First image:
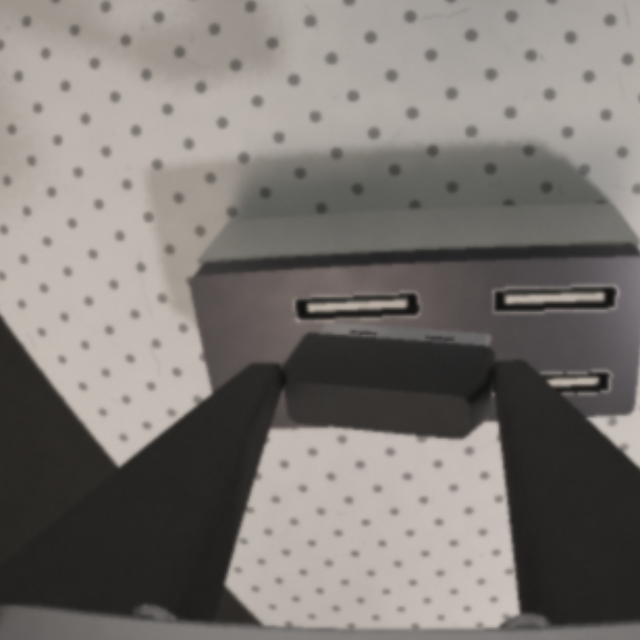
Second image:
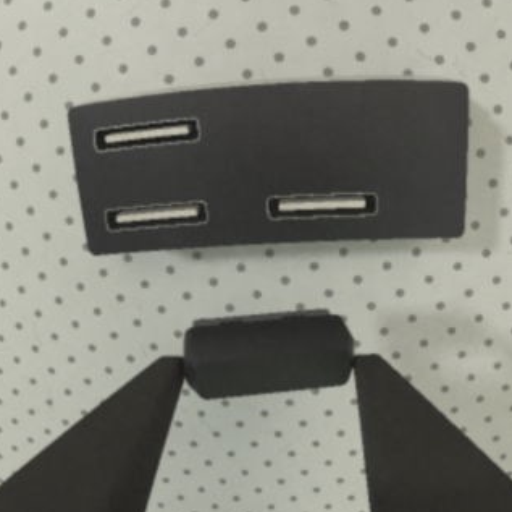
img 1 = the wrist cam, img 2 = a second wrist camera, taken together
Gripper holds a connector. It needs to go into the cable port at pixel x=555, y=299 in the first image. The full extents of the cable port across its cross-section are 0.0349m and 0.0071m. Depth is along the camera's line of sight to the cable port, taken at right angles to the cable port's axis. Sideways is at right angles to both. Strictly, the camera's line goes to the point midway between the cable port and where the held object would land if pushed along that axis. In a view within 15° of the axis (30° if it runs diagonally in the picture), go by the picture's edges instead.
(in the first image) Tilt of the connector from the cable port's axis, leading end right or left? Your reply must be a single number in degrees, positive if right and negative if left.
10
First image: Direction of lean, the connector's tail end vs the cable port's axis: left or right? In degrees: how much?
Left, 10 deg
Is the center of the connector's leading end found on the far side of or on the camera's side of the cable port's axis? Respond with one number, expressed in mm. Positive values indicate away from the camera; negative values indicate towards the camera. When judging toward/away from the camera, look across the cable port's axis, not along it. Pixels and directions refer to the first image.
-21.3
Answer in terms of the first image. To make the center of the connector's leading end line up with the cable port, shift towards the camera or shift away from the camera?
Away
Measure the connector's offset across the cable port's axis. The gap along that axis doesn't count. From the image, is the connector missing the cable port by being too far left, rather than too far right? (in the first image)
Yes
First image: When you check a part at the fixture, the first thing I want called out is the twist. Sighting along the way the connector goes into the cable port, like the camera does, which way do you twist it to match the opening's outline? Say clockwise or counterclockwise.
counterclockwise
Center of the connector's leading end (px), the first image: [405, 342]
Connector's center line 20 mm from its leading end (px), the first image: [381, 395]
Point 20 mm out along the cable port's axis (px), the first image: [566, 331]
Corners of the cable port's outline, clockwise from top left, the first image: [493, 289], [617, 285], [615, 308], [493, 312]
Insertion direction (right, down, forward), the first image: [-0.01, -0.49, 0.87]
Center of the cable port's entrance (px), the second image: [155, 216]
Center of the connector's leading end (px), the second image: [261, 325]
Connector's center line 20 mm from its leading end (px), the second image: [271, 363]
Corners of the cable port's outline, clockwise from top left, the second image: [105, 210], [205, 201], [207, 222], [108, 230]
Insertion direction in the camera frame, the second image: [-0.01, -0.48, 0.88]
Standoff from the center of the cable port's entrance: 53.9 mm
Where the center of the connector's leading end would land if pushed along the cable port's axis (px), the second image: [273, 255]
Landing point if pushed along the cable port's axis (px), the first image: [413, 249]
